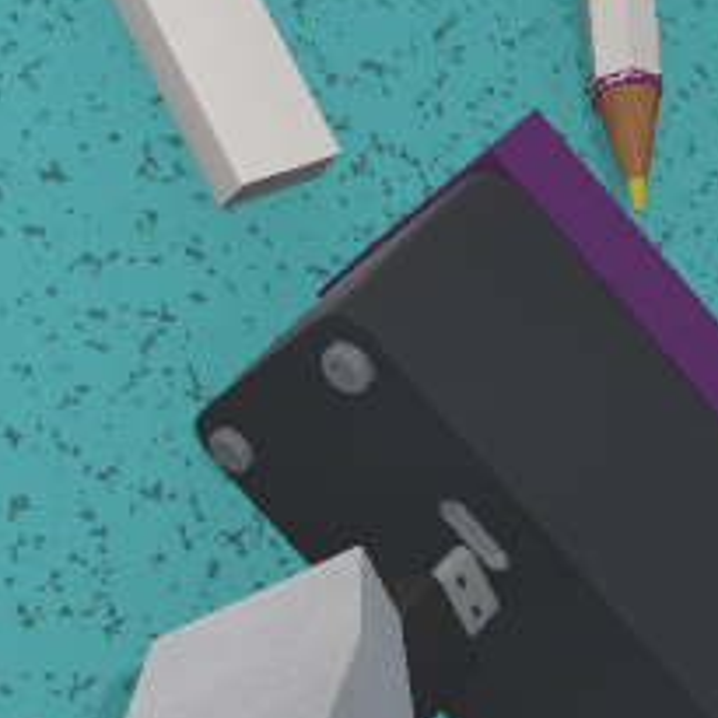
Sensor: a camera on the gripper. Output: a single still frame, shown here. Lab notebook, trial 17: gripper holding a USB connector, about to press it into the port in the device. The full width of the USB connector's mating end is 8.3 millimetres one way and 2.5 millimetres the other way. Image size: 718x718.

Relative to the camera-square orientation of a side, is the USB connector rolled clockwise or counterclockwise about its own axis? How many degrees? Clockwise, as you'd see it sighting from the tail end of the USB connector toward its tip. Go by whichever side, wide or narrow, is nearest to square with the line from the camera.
clockwise, 31.8°
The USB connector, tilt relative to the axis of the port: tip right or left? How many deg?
right, 3.1°
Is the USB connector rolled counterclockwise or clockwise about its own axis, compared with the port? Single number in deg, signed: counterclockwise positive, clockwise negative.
-17.8
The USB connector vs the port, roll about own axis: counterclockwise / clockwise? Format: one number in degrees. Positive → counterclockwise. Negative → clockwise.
-17.8
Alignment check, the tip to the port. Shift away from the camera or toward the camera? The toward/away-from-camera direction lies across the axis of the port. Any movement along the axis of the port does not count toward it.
toward
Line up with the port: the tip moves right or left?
left
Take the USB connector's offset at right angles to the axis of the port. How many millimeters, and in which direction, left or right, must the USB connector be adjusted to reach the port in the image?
3 mm, left
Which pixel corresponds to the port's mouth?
(474, 535)
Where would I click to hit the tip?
(477, 577)
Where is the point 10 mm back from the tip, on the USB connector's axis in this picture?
(422, 636)
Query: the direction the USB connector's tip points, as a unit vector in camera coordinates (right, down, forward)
[0.62, -0.54, 0.57]
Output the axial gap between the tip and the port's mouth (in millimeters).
2 mm
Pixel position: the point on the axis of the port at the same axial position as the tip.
(465, 545)
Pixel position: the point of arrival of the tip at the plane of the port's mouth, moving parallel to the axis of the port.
(486, 566)
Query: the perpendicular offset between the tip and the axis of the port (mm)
4 mm
